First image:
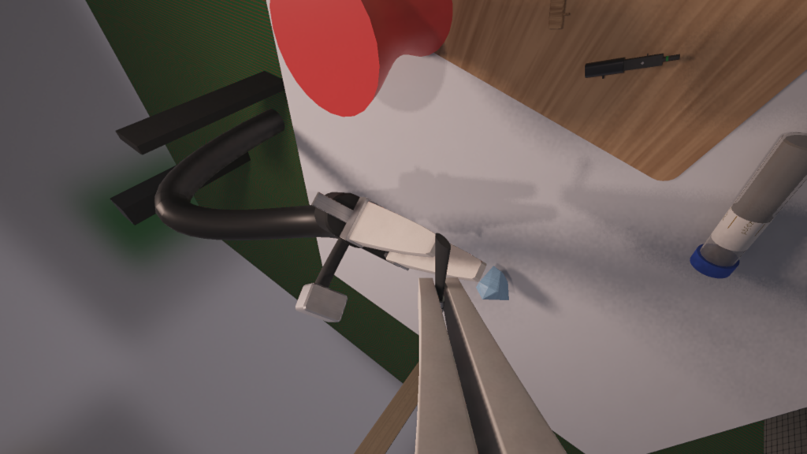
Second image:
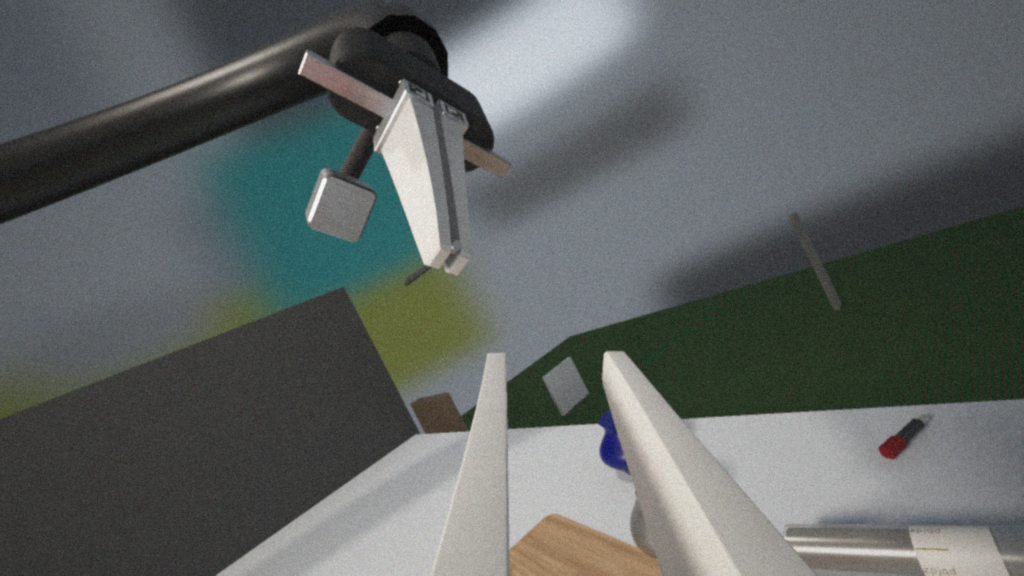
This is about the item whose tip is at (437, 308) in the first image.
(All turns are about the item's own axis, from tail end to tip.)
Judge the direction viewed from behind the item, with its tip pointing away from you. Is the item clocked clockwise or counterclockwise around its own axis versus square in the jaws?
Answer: counterclockwise
